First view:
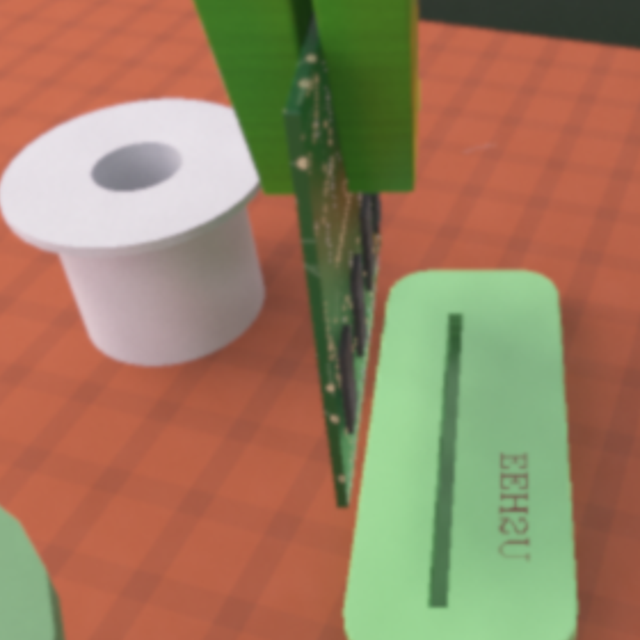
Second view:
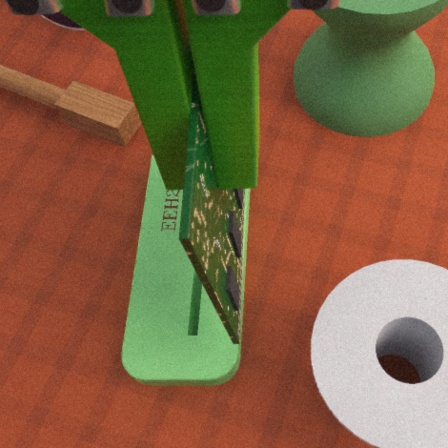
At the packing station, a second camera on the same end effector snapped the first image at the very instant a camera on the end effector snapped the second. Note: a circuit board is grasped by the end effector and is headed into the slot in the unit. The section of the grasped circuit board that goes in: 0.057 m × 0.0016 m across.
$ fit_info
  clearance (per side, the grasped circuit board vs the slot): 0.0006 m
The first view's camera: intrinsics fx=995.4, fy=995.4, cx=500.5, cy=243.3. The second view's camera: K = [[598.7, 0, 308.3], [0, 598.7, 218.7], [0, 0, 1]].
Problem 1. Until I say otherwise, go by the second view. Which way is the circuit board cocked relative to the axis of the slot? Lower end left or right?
Right

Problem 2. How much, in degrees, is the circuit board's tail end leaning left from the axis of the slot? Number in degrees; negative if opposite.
2

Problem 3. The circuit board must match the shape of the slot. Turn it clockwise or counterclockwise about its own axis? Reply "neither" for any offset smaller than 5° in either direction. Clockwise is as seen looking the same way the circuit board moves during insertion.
neither

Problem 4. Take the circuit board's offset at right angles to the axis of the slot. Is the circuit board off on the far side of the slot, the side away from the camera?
No

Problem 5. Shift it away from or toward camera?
Away
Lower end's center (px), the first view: (362, 356)
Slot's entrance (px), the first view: (447, 438)
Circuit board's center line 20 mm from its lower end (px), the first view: (353, 255)
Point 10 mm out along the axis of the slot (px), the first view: (444, 395)
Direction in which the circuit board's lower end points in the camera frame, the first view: [-0.02, 0.78, 0.62]
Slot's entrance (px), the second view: (201, 239)
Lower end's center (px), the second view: (240, 241)
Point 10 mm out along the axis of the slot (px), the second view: (196, 223)
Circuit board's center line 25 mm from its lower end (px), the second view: (225, 195)
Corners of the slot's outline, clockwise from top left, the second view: (205, 157), (214, 157), (197, 335), (187, 335)
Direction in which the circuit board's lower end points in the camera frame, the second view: [0.03, 0.47, 0.88]
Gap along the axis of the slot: 11.9 mm
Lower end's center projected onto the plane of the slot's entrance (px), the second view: (244, 259)
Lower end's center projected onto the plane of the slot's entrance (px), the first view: (369, 407)

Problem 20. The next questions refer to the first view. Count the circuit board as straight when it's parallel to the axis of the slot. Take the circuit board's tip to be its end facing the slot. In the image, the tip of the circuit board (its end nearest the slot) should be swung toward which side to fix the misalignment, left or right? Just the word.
right
